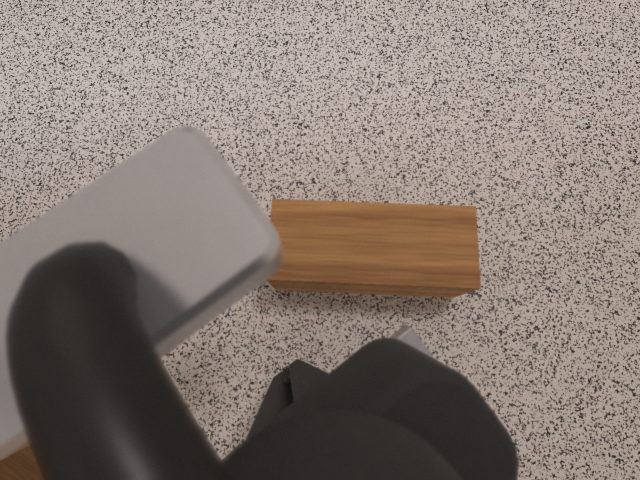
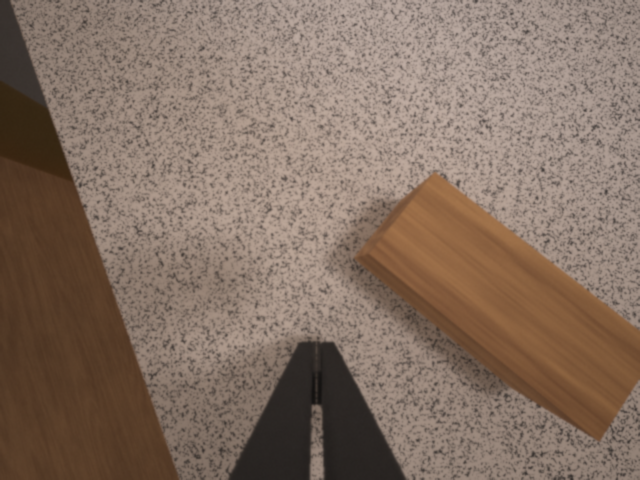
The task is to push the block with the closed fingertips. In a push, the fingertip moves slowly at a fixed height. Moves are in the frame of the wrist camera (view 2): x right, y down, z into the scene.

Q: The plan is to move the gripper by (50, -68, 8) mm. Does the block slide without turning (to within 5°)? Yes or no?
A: No

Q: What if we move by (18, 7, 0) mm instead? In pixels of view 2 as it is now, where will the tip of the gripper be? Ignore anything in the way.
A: (358, 370)
